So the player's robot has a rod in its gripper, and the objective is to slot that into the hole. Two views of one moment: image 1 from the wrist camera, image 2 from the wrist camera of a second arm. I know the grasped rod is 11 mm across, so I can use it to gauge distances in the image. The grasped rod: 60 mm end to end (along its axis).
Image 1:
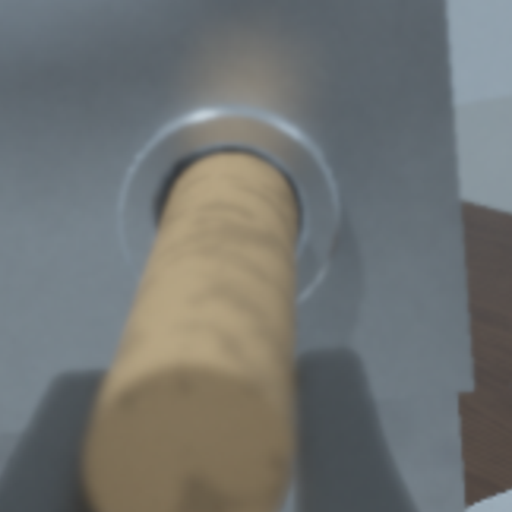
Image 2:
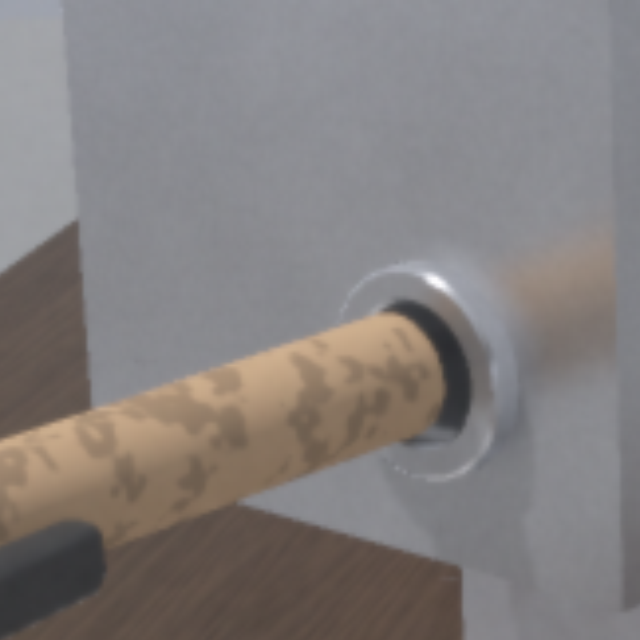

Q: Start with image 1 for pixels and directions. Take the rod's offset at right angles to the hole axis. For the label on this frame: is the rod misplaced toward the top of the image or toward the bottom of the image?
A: Top
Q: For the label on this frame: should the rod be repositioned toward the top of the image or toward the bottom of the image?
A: Bottom
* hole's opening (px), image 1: (229, 219)
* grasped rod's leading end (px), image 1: (231, 217)
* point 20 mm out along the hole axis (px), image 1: (219, 277)
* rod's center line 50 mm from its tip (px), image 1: (199, 403)
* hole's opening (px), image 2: (412, 375)
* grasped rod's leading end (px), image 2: (395, 374)
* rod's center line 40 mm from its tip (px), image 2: (46, 498)
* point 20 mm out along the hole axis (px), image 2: (246, 433)
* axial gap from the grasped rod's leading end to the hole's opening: 2 mm
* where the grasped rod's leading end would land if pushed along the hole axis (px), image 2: (415, 368)
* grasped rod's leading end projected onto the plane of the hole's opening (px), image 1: (232, 211)
